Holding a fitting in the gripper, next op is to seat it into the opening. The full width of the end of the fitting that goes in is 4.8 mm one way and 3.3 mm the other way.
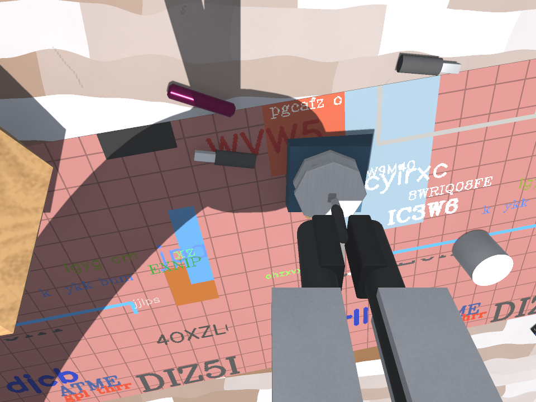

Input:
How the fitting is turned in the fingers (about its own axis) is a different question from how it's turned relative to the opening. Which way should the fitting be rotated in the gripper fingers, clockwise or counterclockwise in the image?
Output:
Clockwise
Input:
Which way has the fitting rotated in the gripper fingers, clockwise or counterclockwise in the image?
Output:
Counterclockwise
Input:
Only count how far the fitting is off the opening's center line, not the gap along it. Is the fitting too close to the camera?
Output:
Yes.
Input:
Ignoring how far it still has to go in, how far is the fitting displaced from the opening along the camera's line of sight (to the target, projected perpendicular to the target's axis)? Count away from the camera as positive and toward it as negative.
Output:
-4 mm
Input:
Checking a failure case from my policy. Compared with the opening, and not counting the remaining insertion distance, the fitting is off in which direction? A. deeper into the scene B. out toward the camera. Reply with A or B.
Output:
B
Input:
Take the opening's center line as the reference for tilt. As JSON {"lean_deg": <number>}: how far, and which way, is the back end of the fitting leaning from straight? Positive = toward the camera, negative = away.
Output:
{"lean_deg": 10}
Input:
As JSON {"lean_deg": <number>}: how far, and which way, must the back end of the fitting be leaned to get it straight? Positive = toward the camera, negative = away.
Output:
{"lean_deg": -10}
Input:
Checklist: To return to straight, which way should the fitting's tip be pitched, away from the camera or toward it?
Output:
The tip should be pitched 10° toward the camera.
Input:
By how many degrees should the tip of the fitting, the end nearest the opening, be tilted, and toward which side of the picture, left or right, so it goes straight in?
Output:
2° to the left
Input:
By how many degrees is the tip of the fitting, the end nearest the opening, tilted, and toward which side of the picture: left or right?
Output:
2° to the right
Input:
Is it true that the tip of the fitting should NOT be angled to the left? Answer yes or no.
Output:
no
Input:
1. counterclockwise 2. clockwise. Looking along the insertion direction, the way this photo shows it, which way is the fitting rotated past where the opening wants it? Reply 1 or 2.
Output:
1
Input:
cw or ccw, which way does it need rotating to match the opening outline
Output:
cw
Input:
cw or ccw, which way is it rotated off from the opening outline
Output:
ccw
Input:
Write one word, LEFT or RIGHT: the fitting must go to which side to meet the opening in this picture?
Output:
LEFT
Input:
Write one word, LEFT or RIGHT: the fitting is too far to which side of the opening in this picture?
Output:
RIGHT
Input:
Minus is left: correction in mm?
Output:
-1 mm
